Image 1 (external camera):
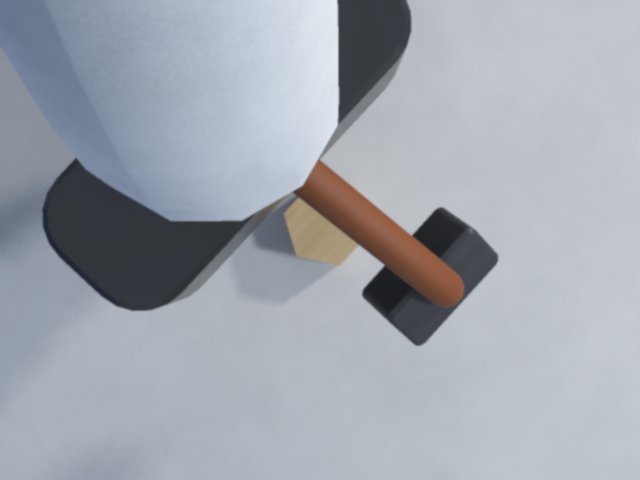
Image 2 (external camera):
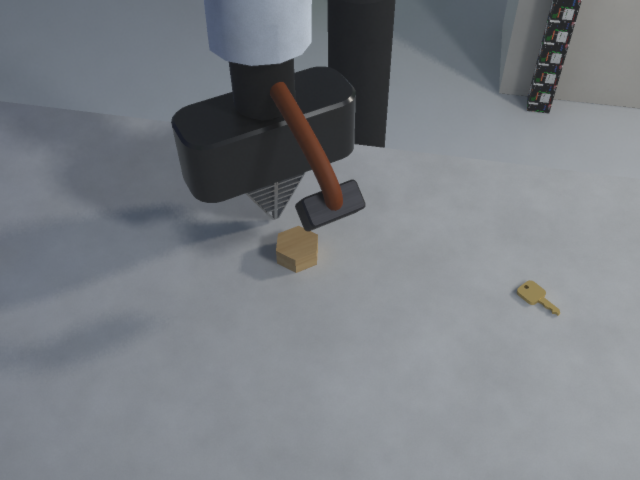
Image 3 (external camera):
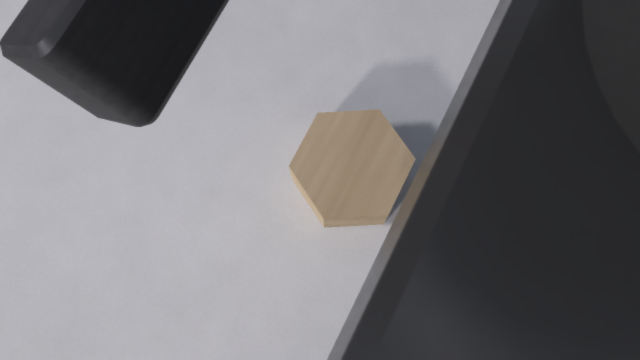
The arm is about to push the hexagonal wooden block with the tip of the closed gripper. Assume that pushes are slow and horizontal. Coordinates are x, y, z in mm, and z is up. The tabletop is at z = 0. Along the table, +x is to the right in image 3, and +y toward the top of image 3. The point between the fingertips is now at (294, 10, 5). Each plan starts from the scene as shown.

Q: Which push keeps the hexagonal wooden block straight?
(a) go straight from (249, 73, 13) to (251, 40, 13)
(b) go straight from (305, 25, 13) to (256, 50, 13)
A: (a)
